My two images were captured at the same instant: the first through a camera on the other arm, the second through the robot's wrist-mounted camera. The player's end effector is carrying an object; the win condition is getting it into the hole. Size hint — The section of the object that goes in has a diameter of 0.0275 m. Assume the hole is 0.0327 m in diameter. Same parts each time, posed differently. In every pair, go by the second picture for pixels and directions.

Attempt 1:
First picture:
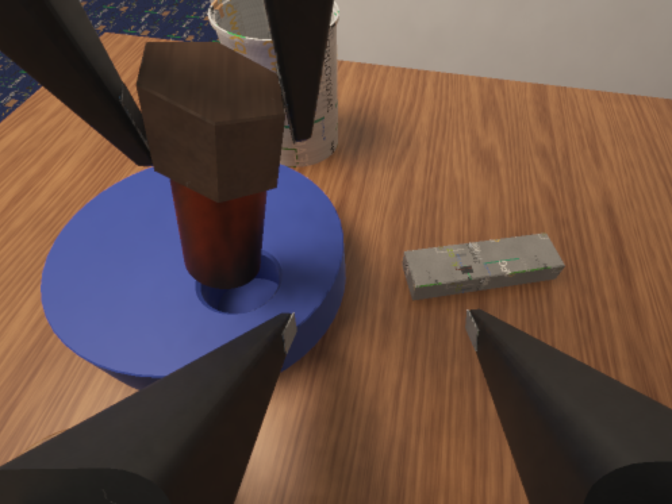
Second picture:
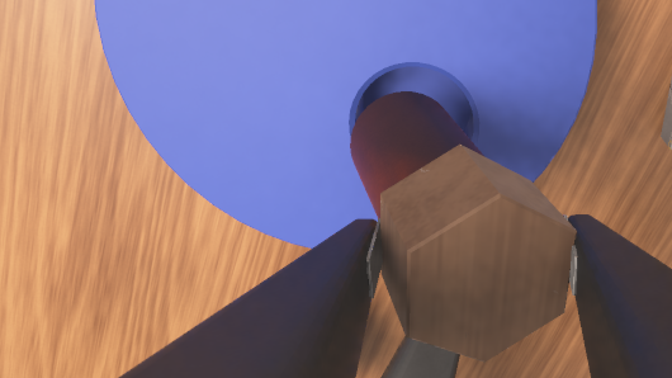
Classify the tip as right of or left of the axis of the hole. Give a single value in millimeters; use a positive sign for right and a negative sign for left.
-2.8
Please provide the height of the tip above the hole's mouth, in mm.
10.7 mm

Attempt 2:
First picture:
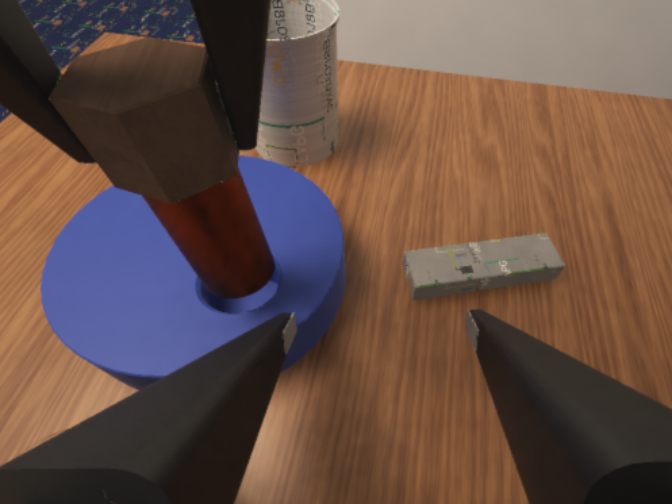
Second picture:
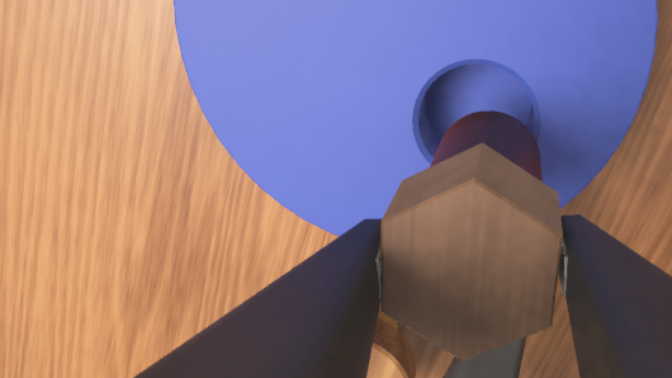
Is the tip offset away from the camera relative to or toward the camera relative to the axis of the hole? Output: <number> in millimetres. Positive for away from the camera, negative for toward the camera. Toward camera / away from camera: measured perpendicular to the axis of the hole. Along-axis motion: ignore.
6.3
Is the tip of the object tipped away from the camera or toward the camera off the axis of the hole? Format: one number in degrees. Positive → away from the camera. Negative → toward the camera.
3
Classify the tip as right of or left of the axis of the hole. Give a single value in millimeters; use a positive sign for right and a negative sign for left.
3.9
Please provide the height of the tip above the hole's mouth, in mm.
11.4 mm

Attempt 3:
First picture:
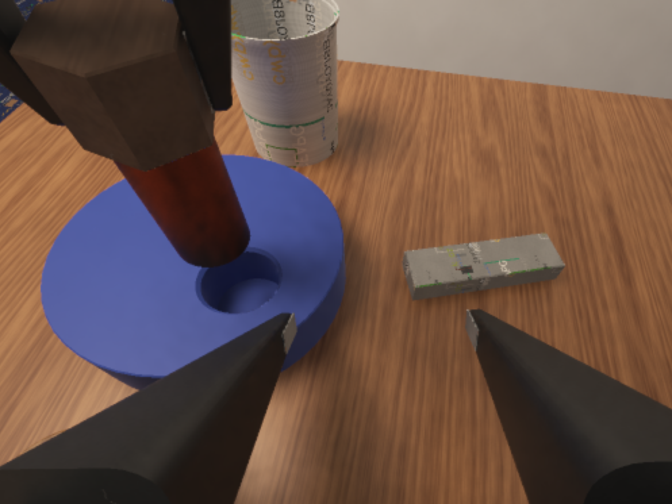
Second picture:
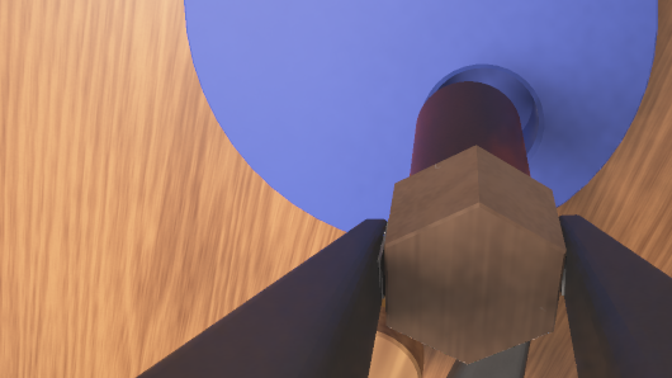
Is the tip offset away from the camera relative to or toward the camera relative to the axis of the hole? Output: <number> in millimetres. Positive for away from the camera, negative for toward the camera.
-5.6
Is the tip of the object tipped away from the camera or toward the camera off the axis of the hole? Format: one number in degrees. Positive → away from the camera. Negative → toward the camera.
-3
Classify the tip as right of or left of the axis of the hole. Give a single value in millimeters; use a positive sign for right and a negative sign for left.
-3.8
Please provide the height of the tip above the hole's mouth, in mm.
17.7 mm

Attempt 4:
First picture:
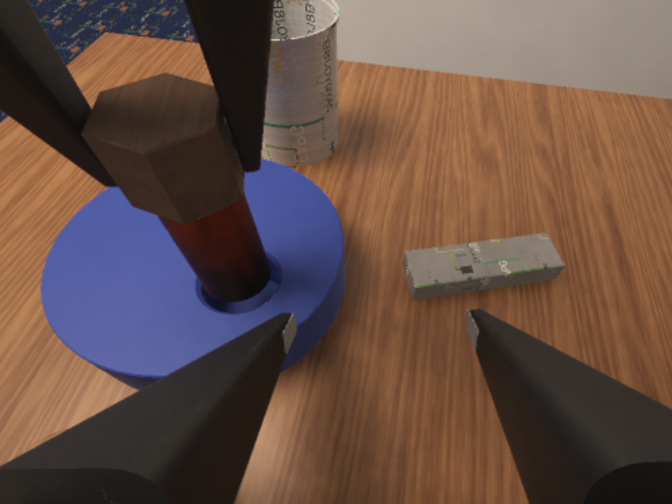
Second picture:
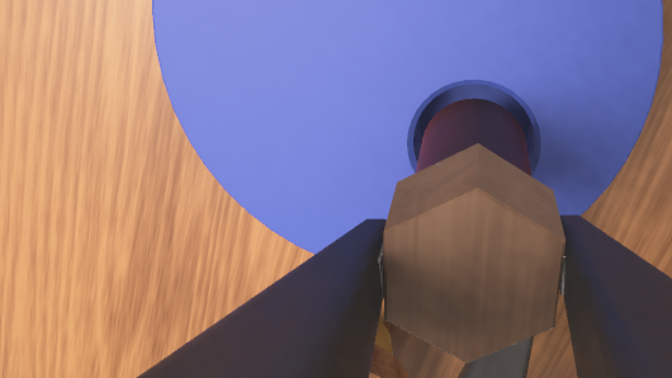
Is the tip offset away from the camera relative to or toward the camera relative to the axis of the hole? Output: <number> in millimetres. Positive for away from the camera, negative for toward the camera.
0.0
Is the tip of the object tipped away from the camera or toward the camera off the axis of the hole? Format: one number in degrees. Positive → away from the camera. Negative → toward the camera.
0
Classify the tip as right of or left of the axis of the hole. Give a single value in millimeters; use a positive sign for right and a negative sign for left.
0.0
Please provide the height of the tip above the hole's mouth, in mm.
1.0 mm

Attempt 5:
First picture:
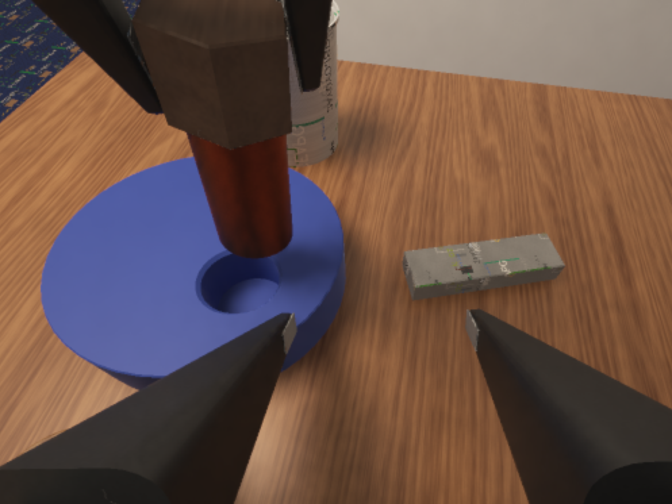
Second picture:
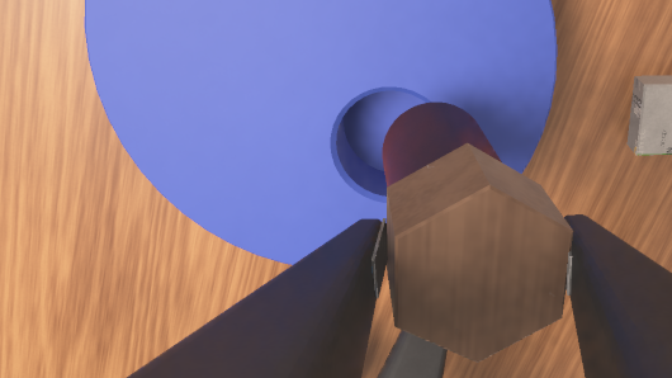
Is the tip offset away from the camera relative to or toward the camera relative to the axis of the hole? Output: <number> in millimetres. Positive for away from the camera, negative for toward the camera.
-6.4
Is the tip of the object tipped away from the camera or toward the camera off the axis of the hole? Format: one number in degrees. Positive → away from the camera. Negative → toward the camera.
1
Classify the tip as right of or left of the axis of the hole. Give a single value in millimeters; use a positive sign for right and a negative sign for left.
11.5
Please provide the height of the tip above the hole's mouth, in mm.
18.6 mm
